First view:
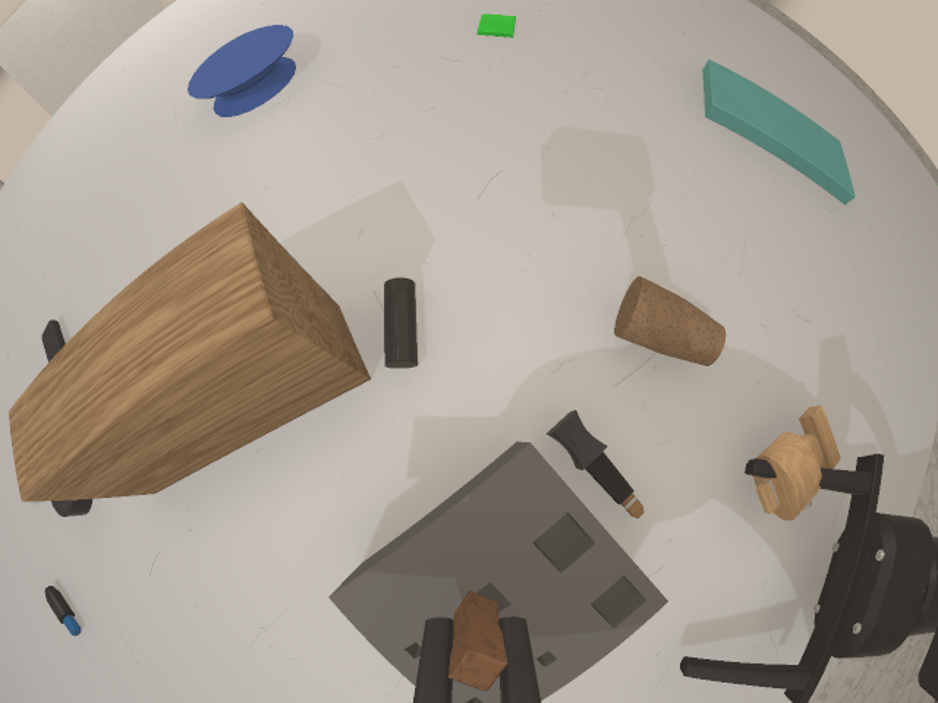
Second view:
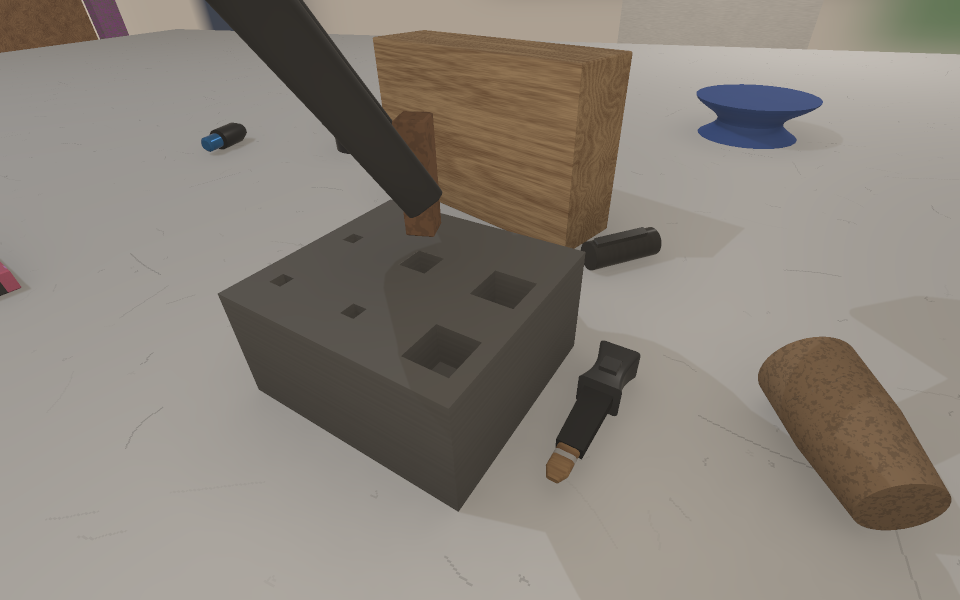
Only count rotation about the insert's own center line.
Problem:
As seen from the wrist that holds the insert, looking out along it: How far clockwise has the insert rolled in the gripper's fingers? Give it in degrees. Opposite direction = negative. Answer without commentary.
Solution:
28
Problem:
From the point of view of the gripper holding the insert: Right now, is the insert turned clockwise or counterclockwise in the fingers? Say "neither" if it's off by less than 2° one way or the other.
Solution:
clockwise
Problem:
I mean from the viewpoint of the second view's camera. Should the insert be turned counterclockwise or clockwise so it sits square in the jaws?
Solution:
counterclockwise
